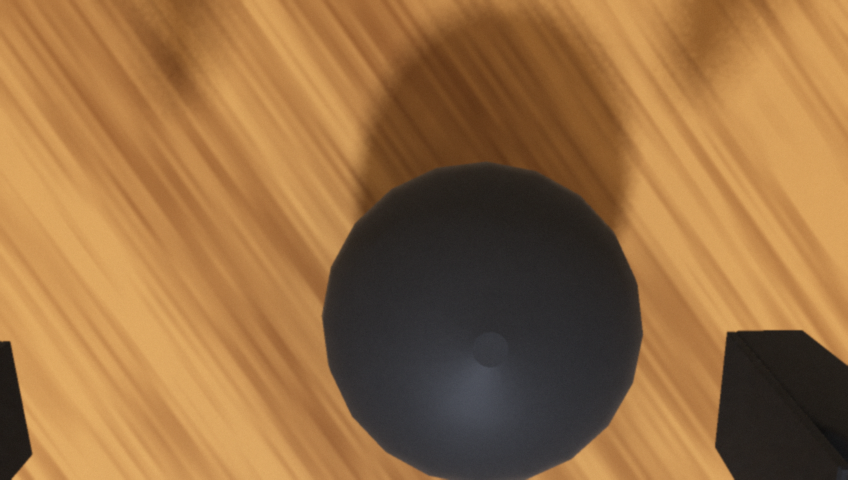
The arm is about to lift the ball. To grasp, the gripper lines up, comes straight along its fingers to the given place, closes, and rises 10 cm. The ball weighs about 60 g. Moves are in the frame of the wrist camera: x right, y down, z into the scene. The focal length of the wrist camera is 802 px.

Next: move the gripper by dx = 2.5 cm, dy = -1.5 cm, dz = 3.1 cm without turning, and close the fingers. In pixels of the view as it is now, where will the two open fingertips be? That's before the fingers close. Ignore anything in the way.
(250, 280) and (798, 272)

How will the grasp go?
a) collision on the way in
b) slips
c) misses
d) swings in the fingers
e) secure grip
e
